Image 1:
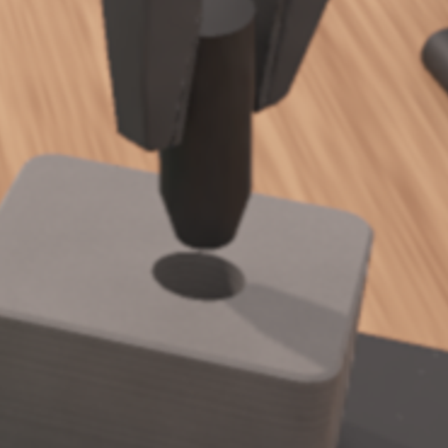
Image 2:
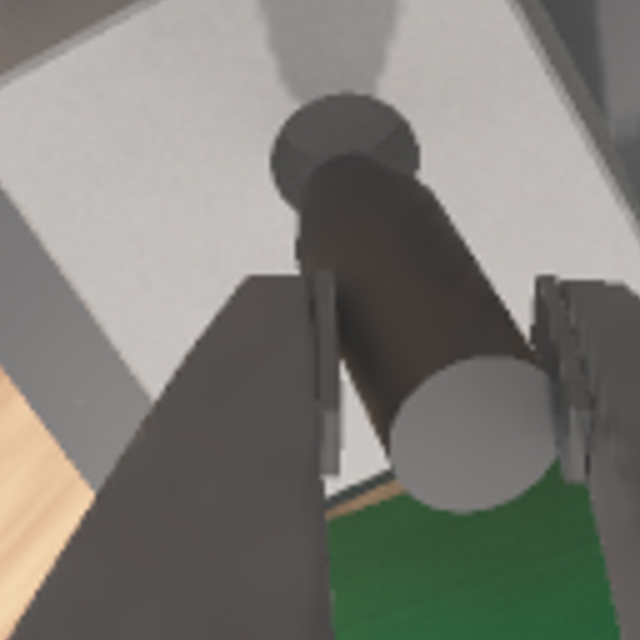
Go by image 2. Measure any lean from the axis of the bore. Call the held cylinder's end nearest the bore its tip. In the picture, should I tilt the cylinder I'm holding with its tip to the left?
No
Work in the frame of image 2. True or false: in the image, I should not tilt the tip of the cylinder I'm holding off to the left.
True
